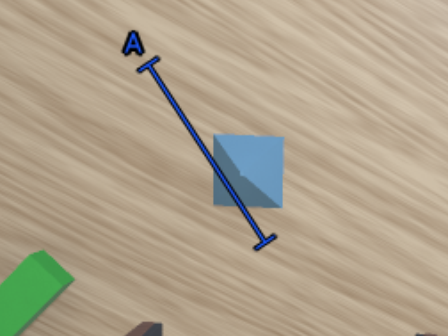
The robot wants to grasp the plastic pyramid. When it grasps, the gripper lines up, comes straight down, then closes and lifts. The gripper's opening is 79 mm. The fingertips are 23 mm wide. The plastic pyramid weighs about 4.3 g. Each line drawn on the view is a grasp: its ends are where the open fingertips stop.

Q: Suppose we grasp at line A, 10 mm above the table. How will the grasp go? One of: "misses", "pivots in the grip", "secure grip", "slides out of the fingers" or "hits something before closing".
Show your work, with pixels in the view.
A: Open fingertips: [148, 64] and [265, 242]
Way in: clear.
The fingers overlap it by 6 mm from their tips.
They meet a corner or a slope.
That's too steep for friction to hold.
Answer: slides out of the fingers
